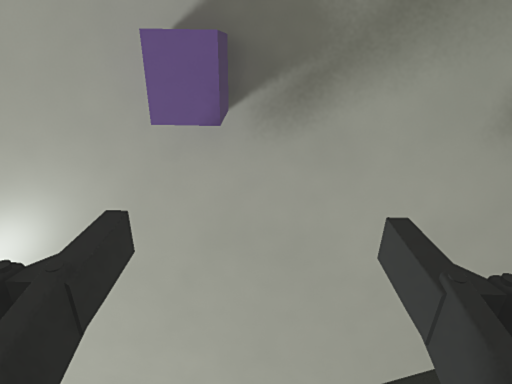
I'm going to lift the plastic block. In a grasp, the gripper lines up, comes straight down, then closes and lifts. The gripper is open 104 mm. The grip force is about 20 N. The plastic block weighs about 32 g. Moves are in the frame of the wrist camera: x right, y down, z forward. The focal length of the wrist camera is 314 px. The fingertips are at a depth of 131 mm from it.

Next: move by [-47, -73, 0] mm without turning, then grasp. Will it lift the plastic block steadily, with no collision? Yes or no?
Yes

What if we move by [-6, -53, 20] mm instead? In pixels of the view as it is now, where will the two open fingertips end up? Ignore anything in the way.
[136, 116] and [352, 121]

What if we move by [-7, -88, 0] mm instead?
[115, 20] and [365, 26]

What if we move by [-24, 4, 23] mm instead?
[101, 234] and [314, 240]

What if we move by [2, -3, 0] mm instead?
[136, 225] and [386, 231]

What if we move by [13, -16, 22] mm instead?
[176, 192] and [389, 198]

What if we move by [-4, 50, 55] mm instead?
[162, 304] and [337, 309]
